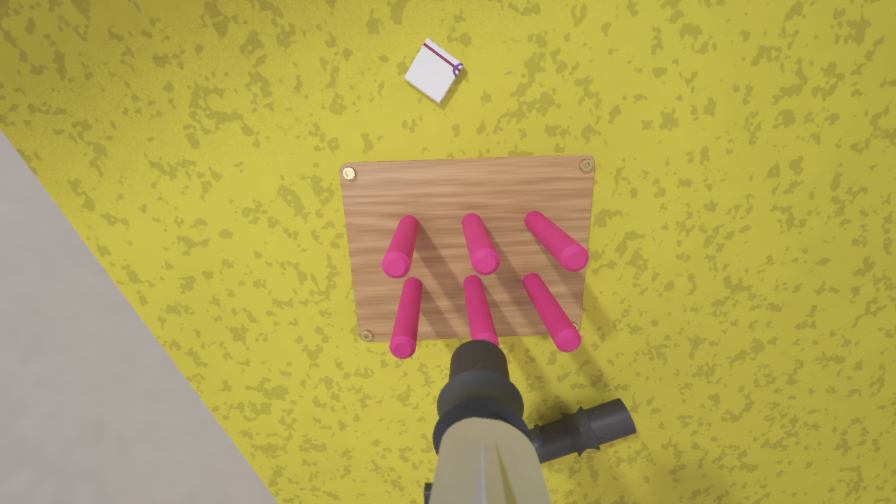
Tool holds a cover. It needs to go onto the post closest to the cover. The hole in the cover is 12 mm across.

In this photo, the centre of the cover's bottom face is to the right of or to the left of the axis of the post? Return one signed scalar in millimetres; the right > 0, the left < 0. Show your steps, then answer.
Leading end at (478, 364), post at (486, 346)
Gap along the axis ≈ 12.5 mm
Pushed straight on, it lands at (475, 346)
Its miss has a component of 10.4 px to the left
Scale that way ≈ 2.44 px/mm
Offset = 10.4 / 2.44 = 4.3 mm
Answer: -4.3

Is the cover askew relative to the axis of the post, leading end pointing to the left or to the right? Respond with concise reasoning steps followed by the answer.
Leading end at (478, 364)
20 mm back along its center line: (479, 399)
If it were straight, that would be at (484, 400)
The difference has a component of 4.6 px to the left
At about 3.06 px/mm, that's 4.6 / 3.06 = 1.5 mm
Its back end leans asin(1.5 / 20) = 4° that way, so its leading end points to the right
Answer: right

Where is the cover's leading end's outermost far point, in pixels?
(483, 388)

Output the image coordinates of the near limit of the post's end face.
(484, 339)

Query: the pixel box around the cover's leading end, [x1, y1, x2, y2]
[450, 339, 507, 388]

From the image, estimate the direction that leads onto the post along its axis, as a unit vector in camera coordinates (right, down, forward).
[-0.02, -0.31, 0.95]

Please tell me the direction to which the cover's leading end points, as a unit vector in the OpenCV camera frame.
[0.06, -0.28, 0.96]

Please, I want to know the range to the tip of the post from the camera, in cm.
15.9 cm
